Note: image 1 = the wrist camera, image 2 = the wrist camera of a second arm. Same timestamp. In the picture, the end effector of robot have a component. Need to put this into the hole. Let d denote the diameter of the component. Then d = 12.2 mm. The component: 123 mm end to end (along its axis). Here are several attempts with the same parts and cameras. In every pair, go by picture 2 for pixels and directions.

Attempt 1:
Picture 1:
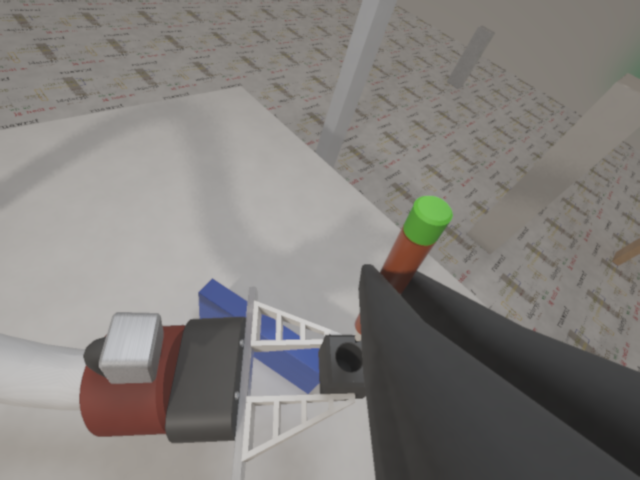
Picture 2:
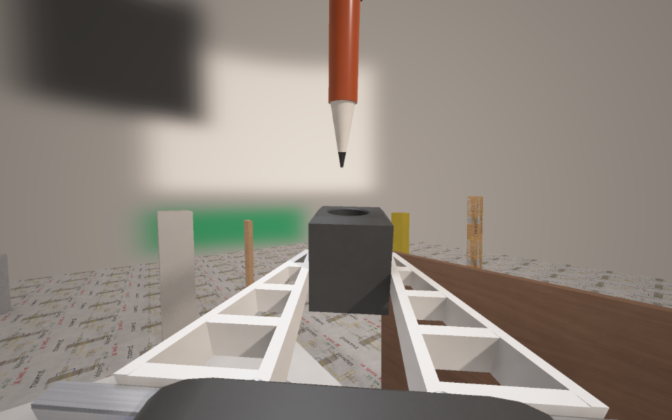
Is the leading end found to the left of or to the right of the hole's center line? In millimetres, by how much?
left, 3 mm
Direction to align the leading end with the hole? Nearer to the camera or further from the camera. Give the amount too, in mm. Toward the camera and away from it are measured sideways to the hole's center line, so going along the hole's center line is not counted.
0 mm
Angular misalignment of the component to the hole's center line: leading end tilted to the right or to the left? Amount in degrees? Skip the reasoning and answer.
0°
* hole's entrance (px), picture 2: (348, 211)
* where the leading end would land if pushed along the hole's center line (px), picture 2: (340, 211)
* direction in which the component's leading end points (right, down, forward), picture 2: [-0.01, 0.98, 0.21]
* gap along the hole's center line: 20 mm

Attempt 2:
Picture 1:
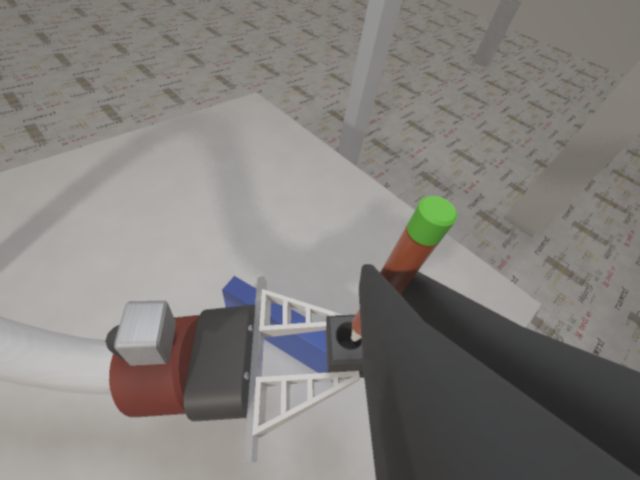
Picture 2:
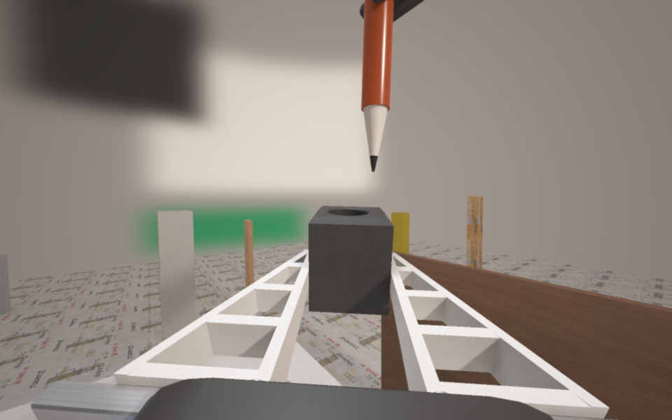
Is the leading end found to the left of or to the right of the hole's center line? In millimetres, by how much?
right, 11 mm
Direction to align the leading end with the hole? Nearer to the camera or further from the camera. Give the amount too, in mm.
further, 1 mm
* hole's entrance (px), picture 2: (348, 211)
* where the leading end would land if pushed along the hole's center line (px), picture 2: (371, 212)
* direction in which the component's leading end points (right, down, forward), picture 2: [-0.03, 1.00, 0.04]
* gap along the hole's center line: 18 mm

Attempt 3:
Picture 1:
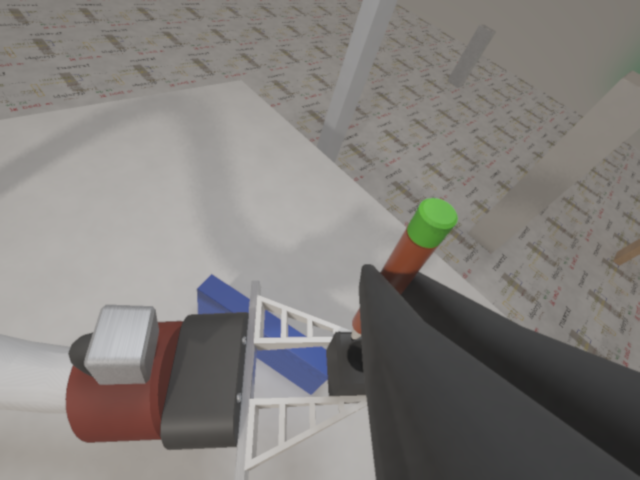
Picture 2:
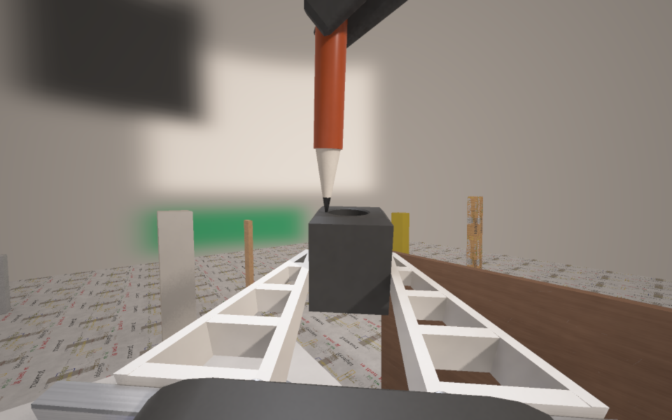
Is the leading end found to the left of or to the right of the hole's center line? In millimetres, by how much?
left, 10 mm
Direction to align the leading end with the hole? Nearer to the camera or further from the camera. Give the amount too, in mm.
further, 5 mm
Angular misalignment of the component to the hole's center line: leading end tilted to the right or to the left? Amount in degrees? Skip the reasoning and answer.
left, 1°
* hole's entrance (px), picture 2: (348, 211)
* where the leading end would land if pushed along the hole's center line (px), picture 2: (326, 213)
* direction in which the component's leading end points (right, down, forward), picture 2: [-0.03, 0.98, 0.18]
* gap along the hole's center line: 0 mm

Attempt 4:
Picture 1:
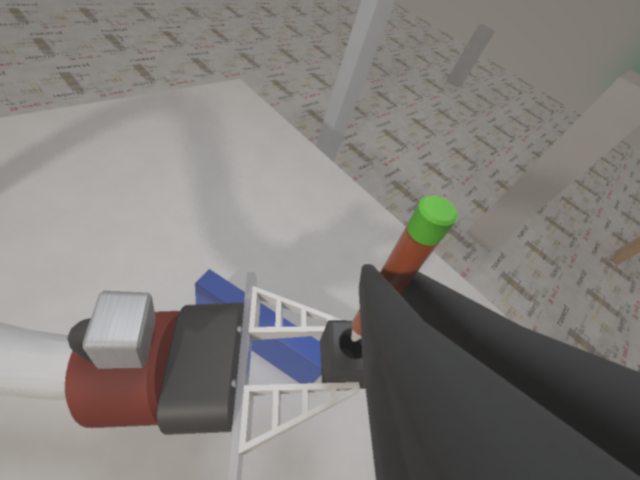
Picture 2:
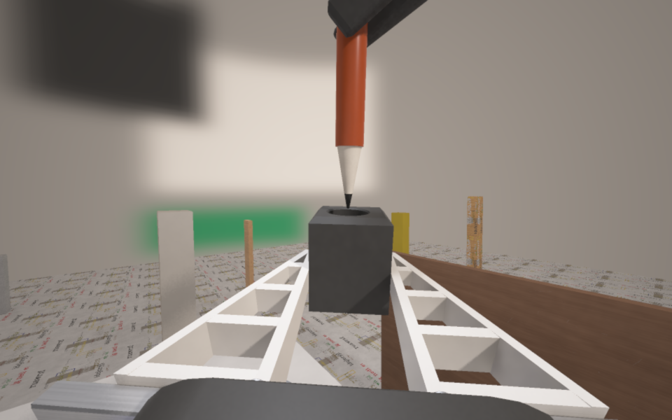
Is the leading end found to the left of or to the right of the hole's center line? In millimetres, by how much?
0 mm
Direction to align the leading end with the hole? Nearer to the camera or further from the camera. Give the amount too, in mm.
further, 2 mm
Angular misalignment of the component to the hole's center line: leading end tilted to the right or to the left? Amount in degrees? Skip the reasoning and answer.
0°
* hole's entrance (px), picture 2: (348, 211)
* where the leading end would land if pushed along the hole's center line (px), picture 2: (347, 212)
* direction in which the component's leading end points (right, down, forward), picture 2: [-0.01, 0.98, 0.18]
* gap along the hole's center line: 2 mm
